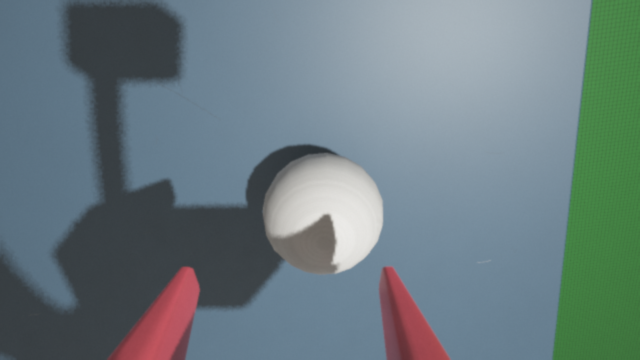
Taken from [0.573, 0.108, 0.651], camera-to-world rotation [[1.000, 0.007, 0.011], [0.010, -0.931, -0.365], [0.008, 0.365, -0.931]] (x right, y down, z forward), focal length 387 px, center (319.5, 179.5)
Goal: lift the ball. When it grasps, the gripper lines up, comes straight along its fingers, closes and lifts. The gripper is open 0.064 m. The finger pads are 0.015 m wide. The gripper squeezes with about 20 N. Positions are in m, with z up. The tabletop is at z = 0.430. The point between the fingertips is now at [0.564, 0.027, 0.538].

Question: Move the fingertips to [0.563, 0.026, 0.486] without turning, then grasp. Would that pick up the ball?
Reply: No
